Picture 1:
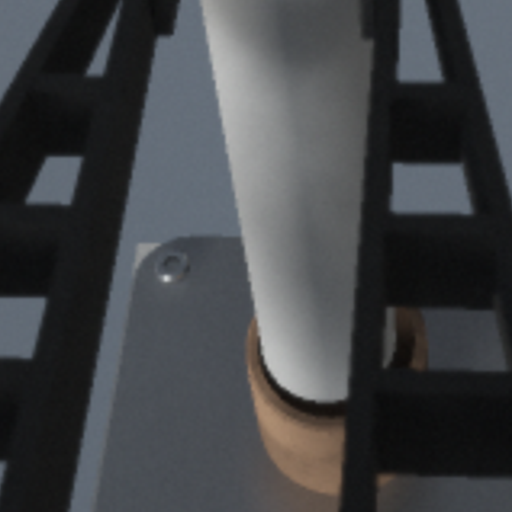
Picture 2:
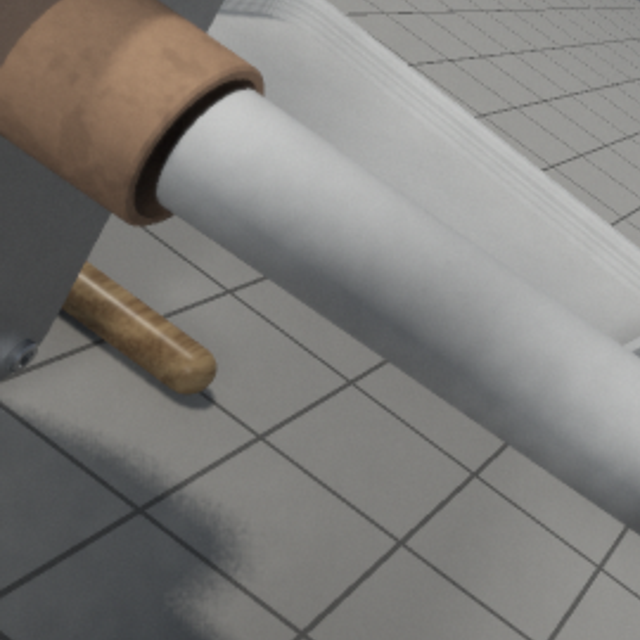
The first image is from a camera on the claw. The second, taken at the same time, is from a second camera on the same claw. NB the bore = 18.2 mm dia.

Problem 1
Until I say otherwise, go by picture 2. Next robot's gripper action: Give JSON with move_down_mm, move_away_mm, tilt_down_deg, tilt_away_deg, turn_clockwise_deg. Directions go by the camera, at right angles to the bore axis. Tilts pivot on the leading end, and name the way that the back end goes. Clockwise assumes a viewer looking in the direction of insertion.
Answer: {"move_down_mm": 0.7, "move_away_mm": 0.4, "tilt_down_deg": 0, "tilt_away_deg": 0, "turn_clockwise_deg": 0}
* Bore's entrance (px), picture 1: (336, 342)
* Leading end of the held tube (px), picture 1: (328, 337)
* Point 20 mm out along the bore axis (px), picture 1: (325, 250)
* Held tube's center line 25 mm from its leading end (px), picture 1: (314, 218)
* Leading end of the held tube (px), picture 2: (210, 148)
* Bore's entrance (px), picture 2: (198, 148)
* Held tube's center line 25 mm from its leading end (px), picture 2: (401, 280)
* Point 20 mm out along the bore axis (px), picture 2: (350, 254)
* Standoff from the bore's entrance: 1.2 mm
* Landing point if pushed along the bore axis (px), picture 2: (201, 142)
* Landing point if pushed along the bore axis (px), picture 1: (329, 342)
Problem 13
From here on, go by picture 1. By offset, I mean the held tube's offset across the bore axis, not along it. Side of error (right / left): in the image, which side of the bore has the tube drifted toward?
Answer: Left
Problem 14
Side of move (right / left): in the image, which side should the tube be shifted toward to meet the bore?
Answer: Right
